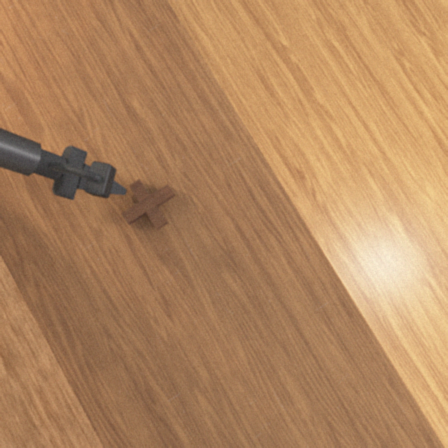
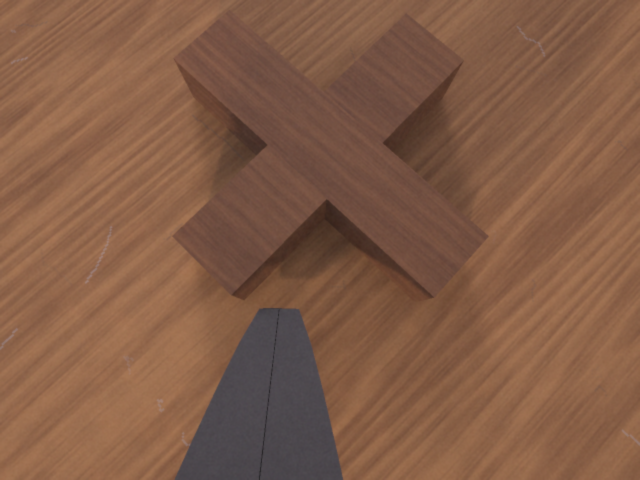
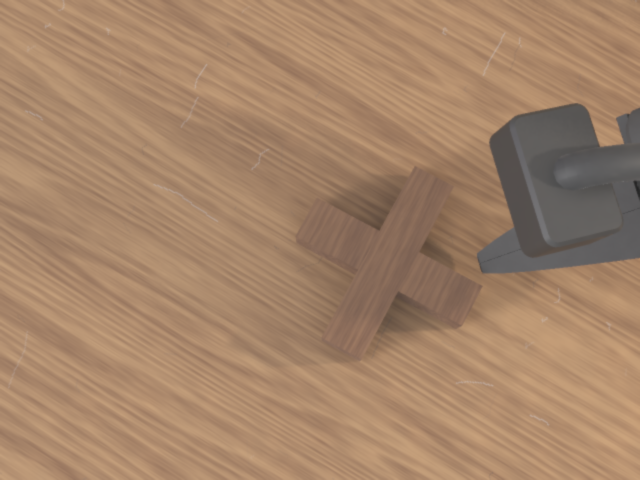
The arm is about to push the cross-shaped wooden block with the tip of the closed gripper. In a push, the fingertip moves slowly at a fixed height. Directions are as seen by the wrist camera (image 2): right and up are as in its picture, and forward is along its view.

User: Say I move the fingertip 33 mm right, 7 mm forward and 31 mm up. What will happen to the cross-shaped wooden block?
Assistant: It slides, and turns counterclockwise by about 15° (seen from above).

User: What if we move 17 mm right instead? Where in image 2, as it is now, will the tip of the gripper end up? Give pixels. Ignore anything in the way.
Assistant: (340, 317)

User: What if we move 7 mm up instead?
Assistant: (280, 292)

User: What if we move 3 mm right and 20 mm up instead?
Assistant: (292, 248)
